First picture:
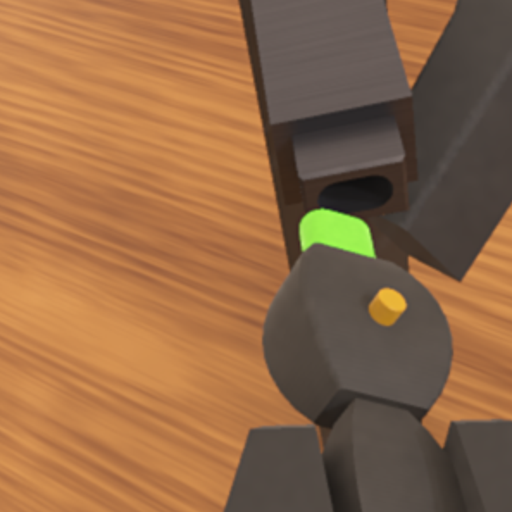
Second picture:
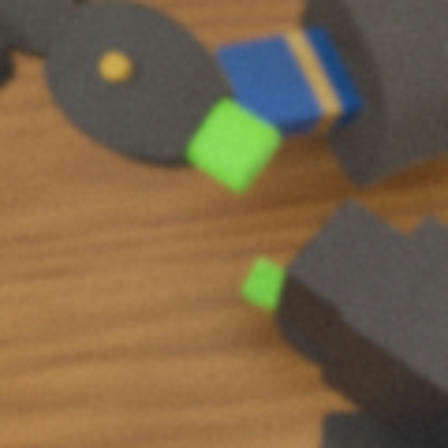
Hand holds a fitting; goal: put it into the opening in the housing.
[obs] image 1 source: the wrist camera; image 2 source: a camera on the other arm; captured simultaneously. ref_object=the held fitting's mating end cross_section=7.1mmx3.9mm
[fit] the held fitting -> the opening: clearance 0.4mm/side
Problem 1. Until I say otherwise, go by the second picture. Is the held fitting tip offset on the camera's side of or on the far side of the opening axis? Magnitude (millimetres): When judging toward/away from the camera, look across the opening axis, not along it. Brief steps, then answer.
The second picture: tip at (258, 162), opening at (309, 254)
The first picture: tip at (333, 228), opening at (355, 195)
Let g be the gap along the axis, d the offset away from the second picture's camera, and s the offset downward in the second picture
s ≈ -4.6 mm
In the second picture it looks 8.7 mm out along the axis: 0.98 g - 0.21 d = 8.7
In the first picture it looks 2.6 mm out along the axis: 0.66 g + 0.59 d + 0.46 s = 2.6
Solving: g = 8.5 mm, d = -1.6 mm
Answer: Camera's side, 1.6 mm
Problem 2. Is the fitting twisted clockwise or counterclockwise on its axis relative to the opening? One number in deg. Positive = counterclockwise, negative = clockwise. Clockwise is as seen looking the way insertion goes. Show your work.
Across its tip, its midline runs from (238, 192) to (278, 133)
Matched to the opening, that would run from (237, 184) to (279, 141)
So it's rolled about 34° clockwise
Answer: -34
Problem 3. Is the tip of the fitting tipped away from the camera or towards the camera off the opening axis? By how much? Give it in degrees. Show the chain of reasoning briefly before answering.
Tip at (258, 162)
30 mm back along its center line: (28, 10)
If it were straight, that would be at (28, 10)
The difference has a component of 0.0 px away from the camera
At about 4.09 px/mm, that's 0.0 / 4.09 = 0.0 mm
Its back end leans asin(0.0 / 30) = 0° that way
Answer: 0 degrees
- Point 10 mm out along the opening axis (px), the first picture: (369, 260)
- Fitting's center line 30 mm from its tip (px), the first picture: (382, 475)
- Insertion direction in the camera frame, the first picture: [0.00, -0.74, 0.67]
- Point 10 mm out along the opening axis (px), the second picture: (224, 196)
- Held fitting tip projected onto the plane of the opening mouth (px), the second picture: (333, 211)
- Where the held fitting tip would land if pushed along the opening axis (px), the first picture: (322, 172)
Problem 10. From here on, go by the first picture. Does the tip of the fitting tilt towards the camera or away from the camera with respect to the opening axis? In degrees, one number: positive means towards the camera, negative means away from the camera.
0
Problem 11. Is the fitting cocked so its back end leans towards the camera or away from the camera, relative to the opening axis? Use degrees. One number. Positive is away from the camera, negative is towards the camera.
0
